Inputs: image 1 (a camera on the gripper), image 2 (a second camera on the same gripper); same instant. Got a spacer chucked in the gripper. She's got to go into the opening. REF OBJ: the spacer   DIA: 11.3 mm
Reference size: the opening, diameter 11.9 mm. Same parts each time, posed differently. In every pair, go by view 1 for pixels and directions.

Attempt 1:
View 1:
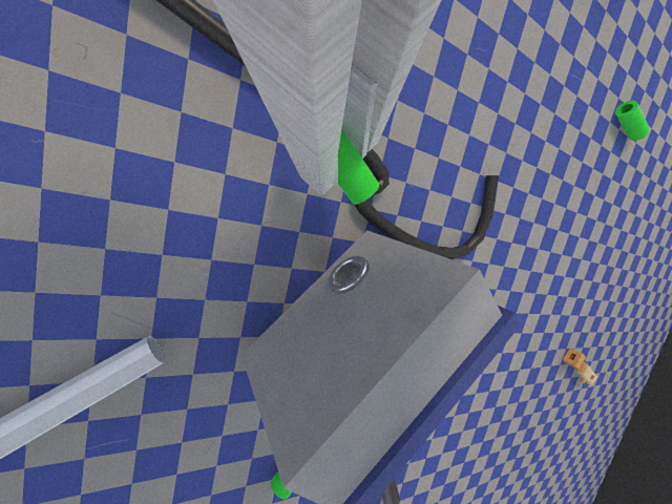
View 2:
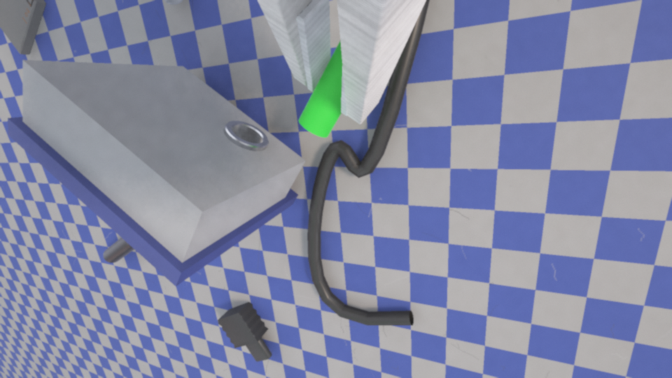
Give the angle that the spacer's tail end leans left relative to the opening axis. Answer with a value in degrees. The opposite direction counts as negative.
1
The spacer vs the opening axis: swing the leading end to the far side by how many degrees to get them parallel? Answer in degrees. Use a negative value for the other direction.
3
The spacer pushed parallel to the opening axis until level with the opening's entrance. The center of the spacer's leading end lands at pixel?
(390, 231)
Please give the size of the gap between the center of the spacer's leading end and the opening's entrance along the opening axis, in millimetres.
19 mm

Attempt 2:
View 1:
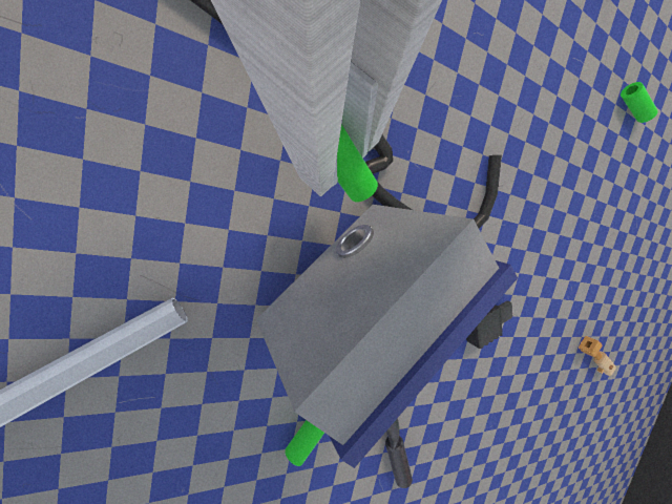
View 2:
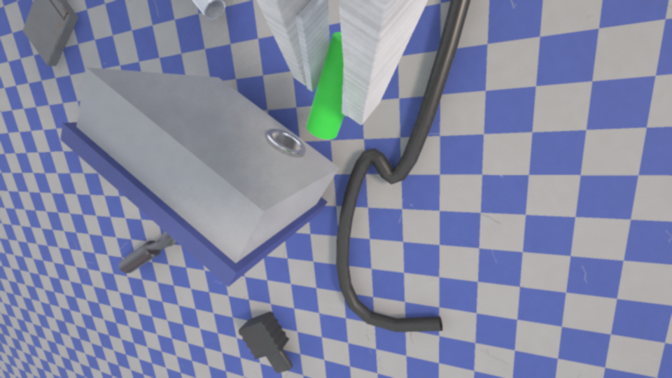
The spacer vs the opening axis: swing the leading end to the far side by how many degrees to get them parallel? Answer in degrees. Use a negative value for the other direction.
-17
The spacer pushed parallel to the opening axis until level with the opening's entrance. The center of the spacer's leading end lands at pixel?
(384, 219)
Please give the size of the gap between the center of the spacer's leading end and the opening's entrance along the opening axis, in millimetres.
15 mm

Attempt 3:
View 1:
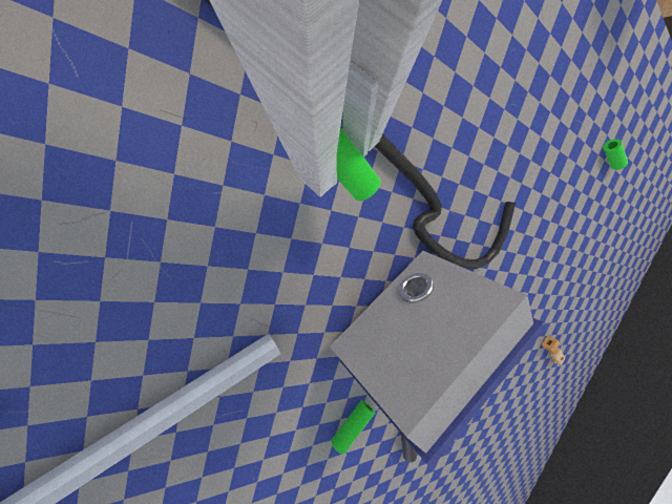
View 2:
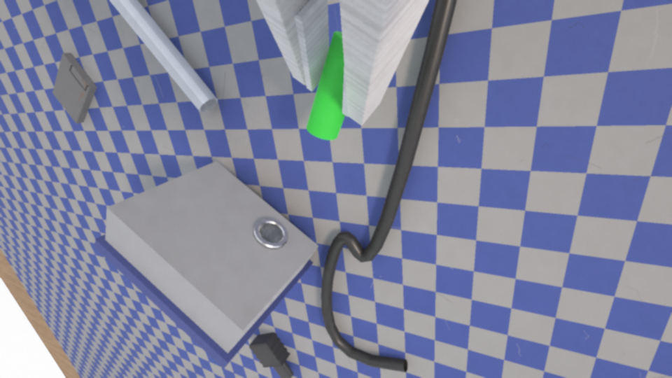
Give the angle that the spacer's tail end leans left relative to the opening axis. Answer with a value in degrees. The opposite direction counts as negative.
9
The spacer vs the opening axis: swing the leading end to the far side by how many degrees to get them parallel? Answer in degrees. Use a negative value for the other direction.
-5
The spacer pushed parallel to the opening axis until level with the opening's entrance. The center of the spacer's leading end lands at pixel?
(423, 290)
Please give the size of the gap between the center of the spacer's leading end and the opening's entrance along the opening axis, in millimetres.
63 mm

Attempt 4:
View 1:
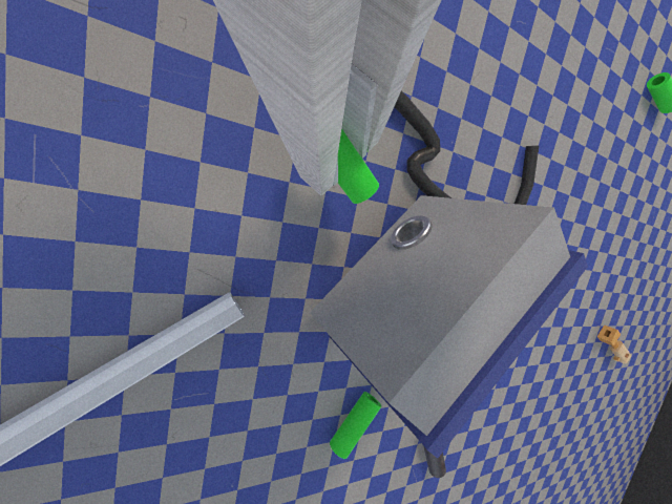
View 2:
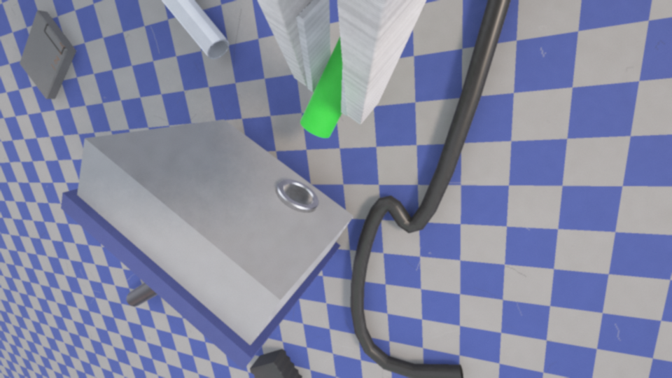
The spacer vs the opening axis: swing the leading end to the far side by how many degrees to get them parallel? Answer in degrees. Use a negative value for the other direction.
-2
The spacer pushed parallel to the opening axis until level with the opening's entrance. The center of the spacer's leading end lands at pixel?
(399, 241)
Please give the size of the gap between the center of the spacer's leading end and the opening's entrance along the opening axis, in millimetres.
25 mm

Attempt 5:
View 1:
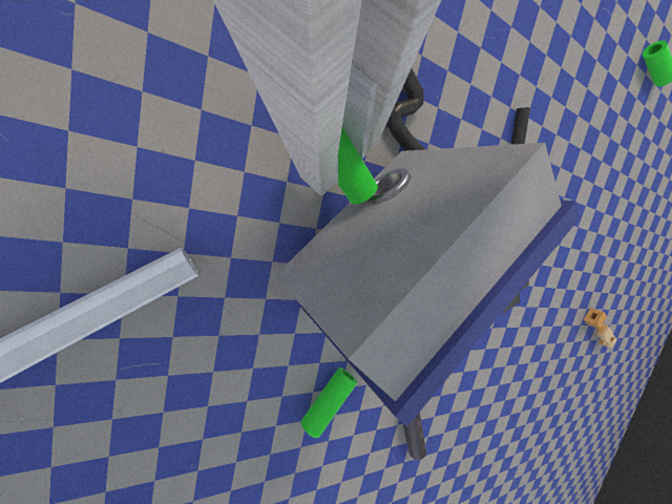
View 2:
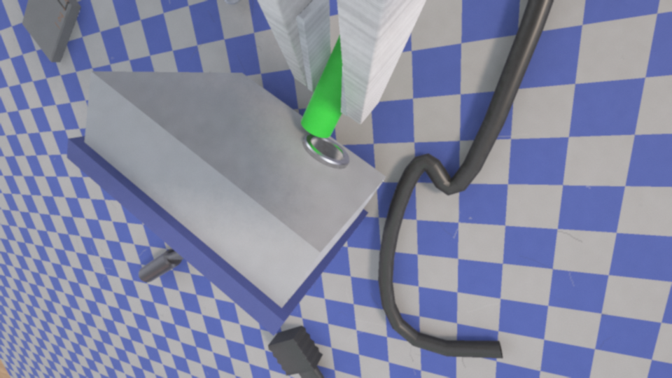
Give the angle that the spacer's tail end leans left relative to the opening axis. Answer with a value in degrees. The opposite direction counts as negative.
-1
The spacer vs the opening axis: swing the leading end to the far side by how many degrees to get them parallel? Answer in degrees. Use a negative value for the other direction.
-4
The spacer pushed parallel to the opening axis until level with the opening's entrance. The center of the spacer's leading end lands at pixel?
(366, 197)
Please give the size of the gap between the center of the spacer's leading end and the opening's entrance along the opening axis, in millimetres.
2 mm

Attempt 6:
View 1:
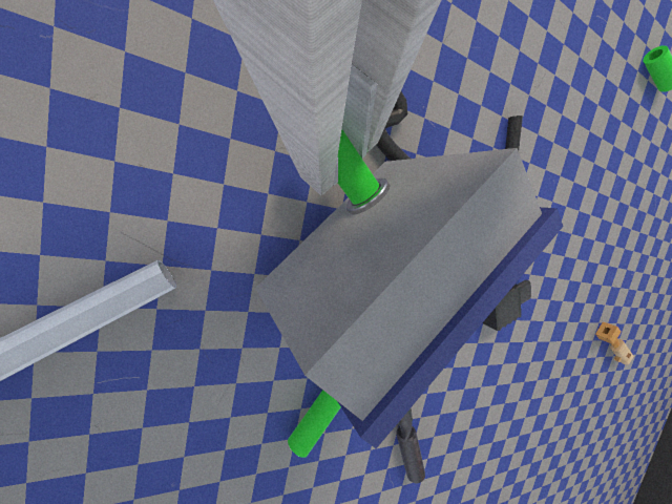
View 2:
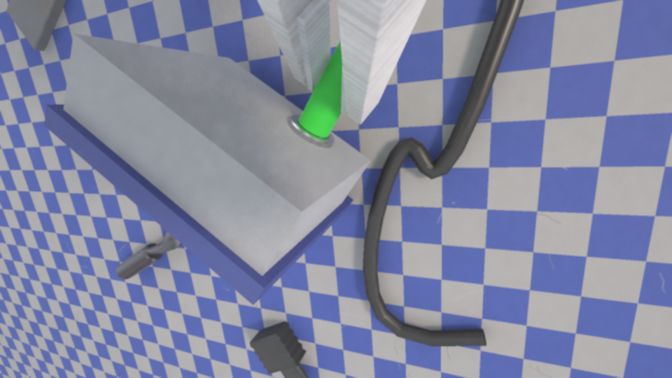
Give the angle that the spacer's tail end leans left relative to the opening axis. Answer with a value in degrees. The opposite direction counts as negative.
0
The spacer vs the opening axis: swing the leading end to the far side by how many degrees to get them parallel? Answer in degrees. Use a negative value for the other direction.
0
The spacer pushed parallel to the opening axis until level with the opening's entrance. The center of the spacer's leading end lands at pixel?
(365, 193)
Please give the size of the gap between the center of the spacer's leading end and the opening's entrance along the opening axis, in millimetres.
0 mm
